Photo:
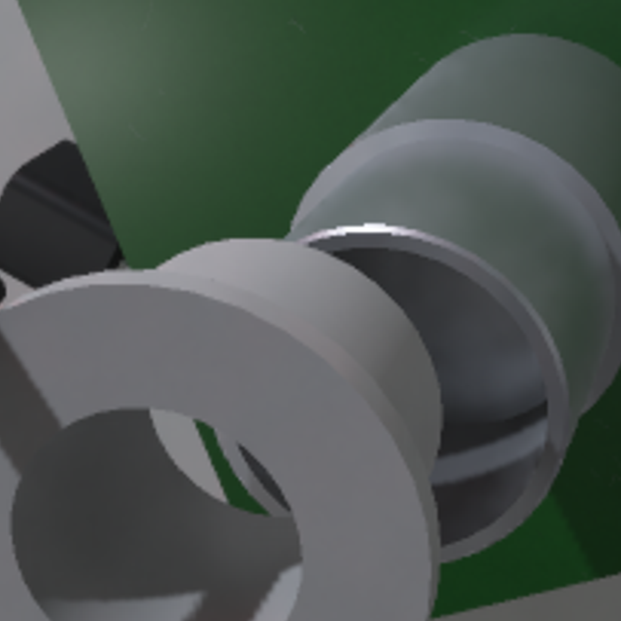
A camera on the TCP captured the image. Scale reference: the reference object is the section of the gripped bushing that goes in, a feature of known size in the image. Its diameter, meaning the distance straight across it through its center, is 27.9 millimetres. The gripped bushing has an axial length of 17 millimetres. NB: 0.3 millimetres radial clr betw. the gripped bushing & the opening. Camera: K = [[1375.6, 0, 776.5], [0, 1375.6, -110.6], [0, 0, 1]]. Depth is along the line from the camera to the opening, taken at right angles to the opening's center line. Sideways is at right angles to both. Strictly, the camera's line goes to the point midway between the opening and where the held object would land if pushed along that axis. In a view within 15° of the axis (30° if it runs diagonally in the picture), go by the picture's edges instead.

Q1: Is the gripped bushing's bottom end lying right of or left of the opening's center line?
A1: Left
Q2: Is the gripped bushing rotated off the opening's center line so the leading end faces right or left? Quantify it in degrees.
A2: 0 degrees
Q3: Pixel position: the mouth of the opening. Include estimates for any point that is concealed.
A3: (384, 402)
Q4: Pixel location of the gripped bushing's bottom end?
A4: (270, 402)
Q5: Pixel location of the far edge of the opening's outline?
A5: (299, 518)
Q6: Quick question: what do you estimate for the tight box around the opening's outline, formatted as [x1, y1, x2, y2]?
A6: [224, 248, 547, 550]
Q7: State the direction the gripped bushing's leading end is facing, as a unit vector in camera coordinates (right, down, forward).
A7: [0.08, -0.18, 0.98]
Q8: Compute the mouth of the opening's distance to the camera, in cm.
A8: 13.0 cm
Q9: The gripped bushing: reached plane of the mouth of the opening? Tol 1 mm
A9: No
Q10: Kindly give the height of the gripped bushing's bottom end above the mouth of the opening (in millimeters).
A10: 9 mm
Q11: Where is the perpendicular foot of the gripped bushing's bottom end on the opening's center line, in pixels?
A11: (346, 462)
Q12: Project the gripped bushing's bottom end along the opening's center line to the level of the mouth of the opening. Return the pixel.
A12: (314, 347)
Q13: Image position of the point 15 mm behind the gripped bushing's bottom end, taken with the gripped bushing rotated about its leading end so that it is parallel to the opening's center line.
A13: (174, 522)
